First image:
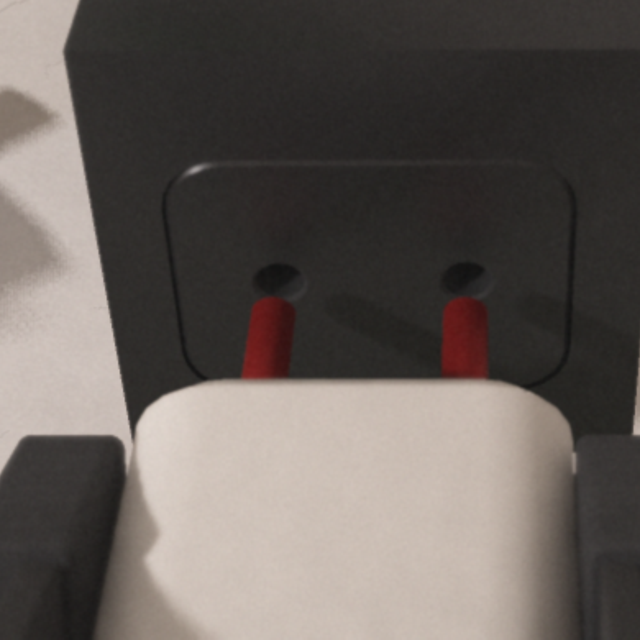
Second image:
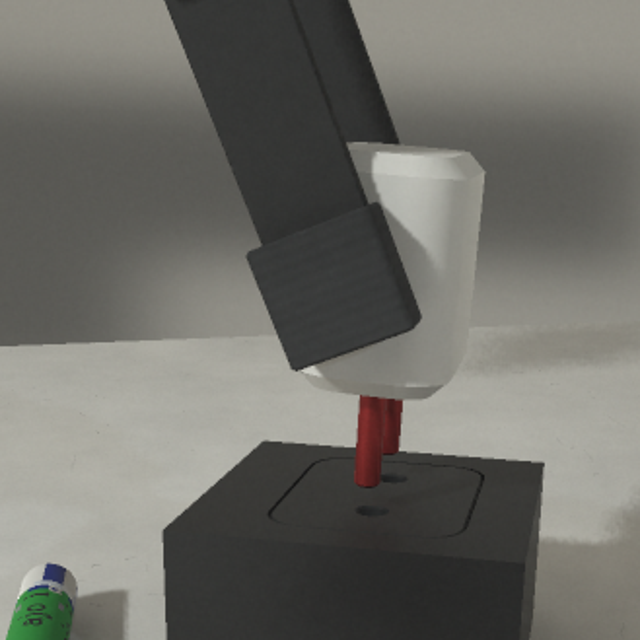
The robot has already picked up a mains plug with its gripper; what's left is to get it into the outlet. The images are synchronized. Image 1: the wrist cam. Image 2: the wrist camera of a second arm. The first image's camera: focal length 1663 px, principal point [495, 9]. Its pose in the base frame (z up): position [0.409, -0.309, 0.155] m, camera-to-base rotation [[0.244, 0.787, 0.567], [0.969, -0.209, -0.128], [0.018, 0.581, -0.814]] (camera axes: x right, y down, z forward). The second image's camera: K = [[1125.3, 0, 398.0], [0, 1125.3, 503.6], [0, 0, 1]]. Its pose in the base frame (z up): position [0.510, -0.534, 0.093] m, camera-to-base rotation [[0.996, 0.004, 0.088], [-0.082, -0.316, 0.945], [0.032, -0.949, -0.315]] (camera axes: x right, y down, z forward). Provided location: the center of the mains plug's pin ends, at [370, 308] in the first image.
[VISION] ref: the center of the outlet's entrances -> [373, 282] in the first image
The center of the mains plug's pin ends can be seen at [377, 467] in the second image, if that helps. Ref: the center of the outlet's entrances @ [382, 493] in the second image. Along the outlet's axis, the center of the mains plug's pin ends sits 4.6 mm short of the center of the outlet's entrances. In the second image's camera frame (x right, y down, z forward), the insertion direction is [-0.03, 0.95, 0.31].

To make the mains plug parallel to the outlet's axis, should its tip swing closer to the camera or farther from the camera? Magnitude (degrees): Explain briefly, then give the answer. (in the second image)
If it were straight, the mains plug would be seen about 73° from end-on
It's seen about 72° from end-on
Its back end leans 73 - 72 = 1° closer to the camera, so its tip points farther from the camera
So: closer, 1°
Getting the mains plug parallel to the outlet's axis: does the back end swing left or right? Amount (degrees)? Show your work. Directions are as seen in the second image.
Tip at [377, 467]
50 mm back along its center line: [399, 167]
If it were straight, that would be at [385, 166]
The difference has a component of 14.6 px right
At about 6.32 px/mm, that's 14.6 / 6.32 = 2.3 mm
Its back end leans asin(2.3 / 50) = 3° that way, so its tip points left
So: left, 3°
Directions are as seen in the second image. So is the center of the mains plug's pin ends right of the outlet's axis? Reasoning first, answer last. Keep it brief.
Tip at [377, 467], outlet at [382, 493]
Gap along the axis ≈ 4.6 mm
Pushed straight in, it lands at [376, 493]
Its miss has a component of 6.1 px left
Scale that way ≈ 5.74 px/mm
Offset = 6.1 / 5.74 = 1.1 mm
So: no
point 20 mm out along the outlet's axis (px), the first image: [364, 437]
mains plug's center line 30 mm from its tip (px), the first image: [349, 576]
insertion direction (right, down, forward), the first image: [-0.02, -0.58, 0.81]
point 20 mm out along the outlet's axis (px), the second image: [385, 380]
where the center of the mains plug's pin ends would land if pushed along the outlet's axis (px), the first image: [372, 275]
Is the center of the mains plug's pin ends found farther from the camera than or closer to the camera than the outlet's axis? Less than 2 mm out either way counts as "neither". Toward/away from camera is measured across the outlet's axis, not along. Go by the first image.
neither
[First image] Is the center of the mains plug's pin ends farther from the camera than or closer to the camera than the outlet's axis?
closer
